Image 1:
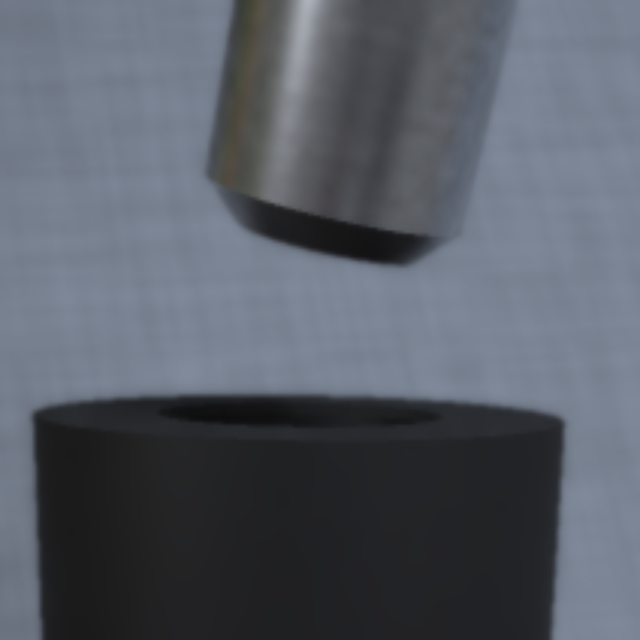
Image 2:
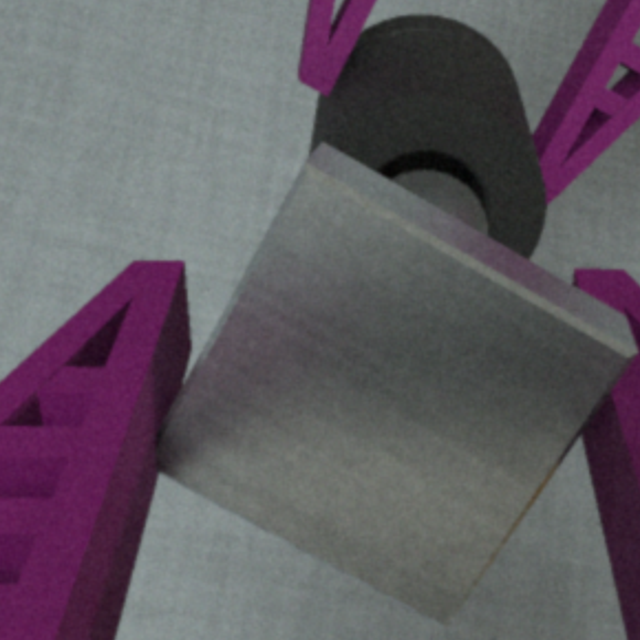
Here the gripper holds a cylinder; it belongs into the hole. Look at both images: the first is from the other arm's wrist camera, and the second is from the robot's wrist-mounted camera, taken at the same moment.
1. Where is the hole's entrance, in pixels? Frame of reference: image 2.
(424, 210)

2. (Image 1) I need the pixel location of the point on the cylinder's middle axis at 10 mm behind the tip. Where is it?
(369, 34)

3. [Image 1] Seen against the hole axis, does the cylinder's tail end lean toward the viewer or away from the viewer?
toward

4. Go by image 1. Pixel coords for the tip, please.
(326, 240)

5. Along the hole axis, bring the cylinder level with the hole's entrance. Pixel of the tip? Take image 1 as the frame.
(323, 417)

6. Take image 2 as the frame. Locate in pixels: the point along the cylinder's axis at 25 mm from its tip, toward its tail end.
(408, 296)

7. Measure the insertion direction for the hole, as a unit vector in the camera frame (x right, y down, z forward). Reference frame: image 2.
[0.00, -0.51, 0.86]

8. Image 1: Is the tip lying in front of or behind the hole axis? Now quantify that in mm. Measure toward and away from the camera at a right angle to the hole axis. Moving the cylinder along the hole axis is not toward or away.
in front, 2 mm

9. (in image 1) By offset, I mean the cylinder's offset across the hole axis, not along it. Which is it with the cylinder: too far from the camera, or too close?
Too close to the camera, 2 mm.

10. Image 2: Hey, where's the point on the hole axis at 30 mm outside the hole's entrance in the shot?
(432, 353)

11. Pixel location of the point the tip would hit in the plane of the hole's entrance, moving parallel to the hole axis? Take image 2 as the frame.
(423, 192)

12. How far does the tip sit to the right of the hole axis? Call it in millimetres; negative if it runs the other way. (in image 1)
1

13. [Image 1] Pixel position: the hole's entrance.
(299, 413)

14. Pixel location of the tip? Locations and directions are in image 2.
(425, 228)
